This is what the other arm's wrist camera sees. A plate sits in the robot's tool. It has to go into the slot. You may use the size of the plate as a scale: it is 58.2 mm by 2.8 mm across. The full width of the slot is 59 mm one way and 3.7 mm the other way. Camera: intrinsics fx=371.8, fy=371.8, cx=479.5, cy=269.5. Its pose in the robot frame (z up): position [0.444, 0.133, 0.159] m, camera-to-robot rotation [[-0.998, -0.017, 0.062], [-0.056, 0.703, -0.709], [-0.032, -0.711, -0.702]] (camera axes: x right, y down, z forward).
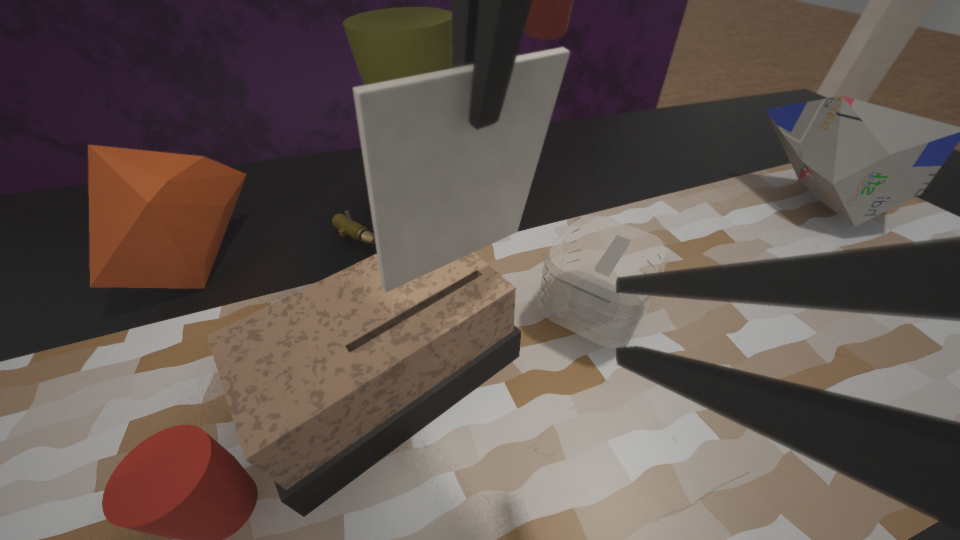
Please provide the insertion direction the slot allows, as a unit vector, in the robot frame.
[0.00, 0.00, -1.00]
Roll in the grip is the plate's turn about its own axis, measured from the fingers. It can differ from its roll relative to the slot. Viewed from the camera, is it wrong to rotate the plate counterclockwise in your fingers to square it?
No
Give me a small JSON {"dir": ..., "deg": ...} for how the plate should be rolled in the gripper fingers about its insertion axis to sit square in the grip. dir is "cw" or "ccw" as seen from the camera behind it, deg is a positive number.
{"dir": "ccw", "deg": 3}
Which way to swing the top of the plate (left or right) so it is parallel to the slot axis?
left
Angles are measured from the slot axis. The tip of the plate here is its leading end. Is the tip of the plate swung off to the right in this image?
No.
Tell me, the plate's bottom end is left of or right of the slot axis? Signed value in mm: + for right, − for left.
16.4
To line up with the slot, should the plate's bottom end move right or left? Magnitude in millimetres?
left, 16.4 mm
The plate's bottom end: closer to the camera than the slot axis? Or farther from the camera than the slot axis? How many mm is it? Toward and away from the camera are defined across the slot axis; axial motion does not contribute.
farther, 8.2 mm
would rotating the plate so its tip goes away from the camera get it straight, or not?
no
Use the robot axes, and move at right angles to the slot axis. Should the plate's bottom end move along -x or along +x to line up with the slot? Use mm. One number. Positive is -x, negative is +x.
-13.8
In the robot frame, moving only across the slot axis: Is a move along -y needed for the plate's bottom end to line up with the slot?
no
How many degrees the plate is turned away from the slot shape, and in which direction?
2° clockwise
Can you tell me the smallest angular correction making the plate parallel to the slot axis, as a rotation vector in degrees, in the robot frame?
[7, 9, 0]
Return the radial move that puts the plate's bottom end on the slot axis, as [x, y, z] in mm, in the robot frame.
[13.8, 12.0, 0.0]
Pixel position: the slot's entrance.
(419, 307)
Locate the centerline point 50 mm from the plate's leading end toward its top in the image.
(468, 139)
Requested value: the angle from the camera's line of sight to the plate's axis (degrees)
40°
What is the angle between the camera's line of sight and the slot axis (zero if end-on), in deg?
41°
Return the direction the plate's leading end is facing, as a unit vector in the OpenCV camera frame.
[-0.12, 0.61, 0.79]
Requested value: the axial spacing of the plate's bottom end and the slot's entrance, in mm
15.1 mm
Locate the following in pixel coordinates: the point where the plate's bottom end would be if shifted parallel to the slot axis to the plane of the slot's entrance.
(458, 285)
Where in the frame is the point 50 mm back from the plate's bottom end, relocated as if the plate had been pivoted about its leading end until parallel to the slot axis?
(441, 126)
